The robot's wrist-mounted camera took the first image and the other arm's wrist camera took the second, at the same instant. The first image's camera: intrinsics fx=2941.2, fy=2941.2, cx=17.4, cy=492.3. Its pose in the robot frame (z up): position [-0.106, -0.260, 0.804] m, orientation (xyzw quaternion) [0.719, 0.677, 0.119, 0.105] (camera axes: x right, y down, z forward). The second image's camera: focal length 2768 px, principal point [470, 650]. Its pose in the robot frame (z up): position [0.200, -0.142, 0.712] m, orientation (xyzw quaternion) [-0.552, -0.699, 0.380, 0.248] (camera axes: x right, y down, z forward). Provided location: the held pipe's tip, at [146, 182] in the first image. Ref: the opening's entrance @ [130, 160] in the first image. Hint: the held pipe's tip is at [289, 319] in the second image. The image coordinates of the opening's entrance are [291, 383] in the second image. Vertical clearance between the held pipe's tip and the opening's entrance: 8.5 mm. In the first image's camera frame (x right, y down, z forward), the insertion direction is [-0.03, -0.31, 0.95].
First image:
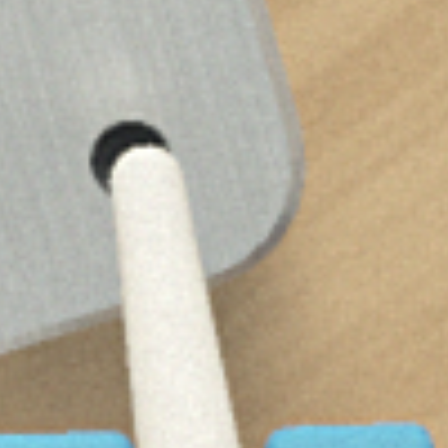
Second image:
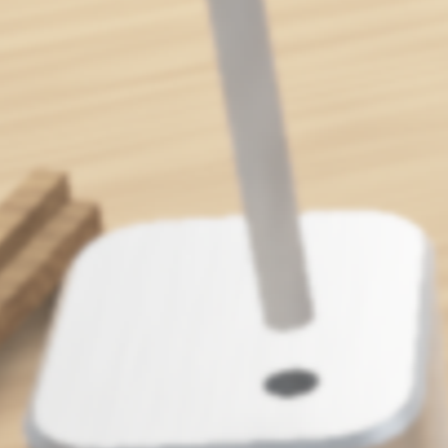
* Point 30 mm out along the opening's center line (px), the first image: [156, 239]
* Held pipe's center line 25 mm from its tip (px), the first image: [157, 252]
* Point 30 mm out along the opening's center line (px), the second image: [260, 143]
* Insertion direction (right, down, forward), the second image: [0.07, 0.80, 0.59]
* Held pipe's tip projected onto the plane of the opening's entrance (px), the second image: [297, 384]
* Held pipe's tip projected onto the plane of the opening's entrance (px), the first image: [139, 161]
